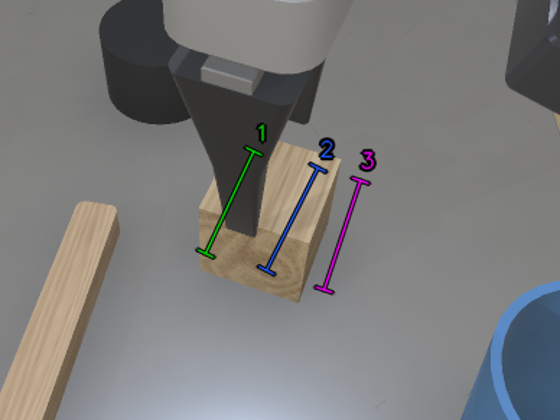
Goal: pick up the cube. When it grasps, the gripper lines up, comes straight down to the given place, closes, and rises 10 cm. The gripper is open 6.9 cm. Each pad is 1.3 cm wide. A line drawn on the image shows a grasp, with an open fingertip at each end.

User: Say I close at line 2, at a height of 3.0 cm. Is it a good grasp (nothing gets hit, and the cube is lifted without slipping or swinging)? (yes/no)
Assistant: yes
